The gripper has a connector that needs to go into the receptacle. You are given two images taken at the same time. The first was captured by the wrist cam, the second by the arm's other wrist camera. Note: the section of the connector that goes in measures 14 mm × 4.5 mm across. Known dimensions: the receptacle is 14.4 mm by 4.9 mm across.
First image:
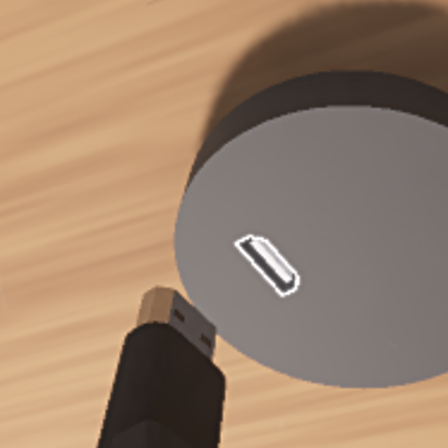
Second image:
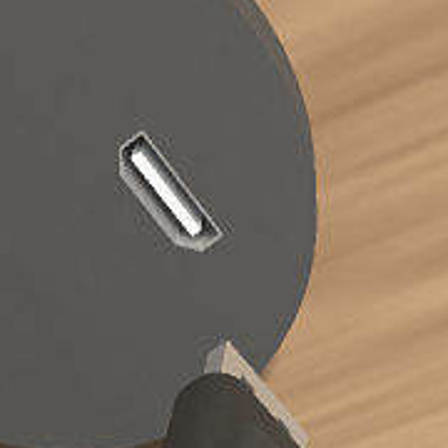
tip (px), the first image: [184, 313]
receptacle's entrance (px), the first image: [270, 264]
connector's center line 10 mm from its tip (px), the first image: [175, 365]
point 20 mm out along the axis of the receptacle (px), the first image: [258, 347]
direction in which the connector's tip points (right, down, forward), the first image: [0.03, -0.46, 0.89]
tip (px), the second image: [252, 397]
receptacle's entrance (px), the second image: [166, 197]
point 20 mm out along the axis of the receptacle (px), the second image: [152, 266]
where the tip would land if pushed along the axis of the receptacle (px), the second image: [256, 297]
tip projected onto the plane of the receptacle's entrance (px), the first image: [212, 207]

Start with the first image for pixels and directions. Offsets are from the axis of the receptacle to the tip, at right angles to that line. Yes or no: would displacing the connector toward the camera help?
No

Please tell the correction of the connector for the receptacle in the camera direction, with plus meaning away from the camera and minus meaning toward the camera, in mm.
+10 mm

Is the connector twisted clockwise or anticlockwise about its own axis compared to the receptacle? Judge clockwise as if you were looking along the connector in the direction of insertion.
anticlockwise

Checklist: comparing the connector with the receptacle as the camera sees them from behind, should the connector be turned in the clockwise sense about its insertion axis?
Yes

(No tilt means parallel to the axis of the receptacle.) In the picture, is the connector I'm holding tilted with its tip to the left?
Yes

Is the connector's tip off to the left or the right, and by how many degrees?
The left, 3°

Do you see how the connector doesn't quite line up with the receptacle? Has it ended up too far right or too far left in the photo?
It's ended up too far left.

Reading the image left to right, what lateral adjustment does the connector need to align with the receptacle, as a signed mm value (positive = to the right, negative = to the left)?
+13 mm
